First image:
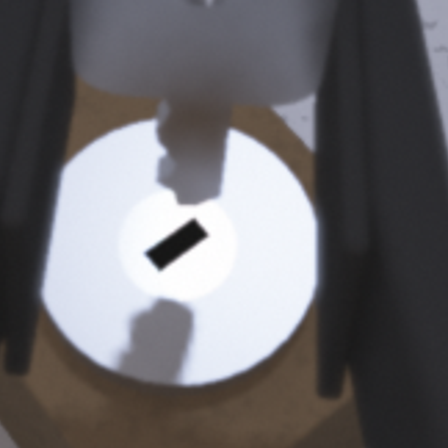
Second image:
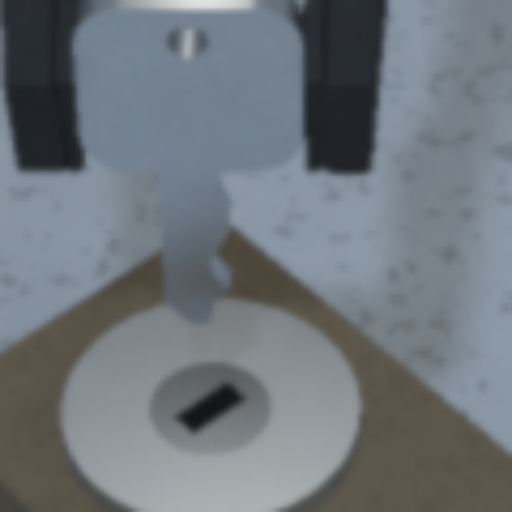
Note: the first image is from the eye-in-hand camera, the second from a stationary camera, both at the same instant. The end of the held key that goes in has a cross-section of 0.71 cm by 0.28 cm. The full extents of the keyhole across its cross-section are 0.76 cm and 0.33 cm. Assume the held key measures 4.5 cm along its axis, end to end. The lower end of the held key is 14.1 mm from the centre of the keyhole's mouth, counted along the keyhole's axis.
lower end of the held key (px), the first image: (186, 195)
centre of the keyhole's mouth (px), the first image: (177, 244)
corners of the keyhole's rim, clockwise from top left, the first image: (141, 252), (194, 214), (212, 236), (159, 275)
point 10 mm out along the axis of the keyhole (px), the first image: (180, 204)
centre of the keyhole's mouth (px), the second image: (210, 408)
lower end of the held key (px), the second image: (200, 313)
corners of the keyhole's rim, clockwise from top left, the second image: (173, 417), (227, 381), (247, 398), (193, 435)
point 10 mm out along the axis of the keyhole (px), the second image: (207, 345)
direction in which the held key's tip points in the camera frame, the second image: [0.04, 0.63, 0.78]
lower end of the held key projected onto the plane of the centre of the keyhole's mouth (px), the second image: (204, 402)
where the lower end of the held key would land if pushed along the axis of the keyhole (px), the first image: (182, 251)
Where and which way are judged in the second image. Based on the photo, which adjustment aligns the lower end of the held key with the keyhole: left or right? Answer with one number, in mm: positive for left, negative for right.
-0.6
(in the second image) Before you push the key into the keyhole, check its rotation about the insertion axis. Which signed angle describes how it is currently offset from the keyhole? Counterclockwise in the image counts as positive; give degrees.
-42°
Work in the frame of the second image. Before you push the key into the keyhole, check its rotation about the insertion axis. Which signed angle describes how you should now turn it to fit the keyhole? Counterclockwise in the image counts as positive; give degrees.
+42°
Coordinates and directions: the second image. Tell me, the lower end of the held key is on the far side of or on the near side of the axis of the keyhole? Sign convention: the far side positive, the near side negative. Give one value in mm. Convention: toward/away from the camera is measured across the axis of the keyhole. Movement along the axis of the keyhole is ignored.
+0.9
